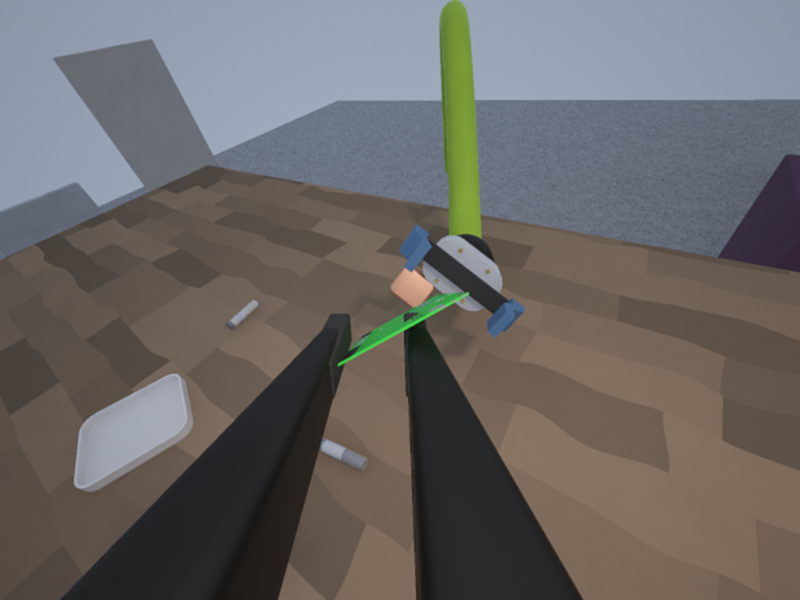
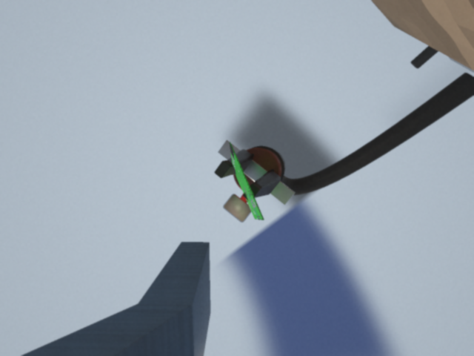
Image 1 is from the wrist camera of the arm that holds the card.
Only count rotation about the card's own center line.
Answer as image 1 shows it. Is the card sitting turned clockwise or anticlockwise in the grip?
Anticlockwise
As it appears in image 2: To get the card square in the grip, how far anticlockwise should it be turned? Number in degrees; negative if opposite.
+28
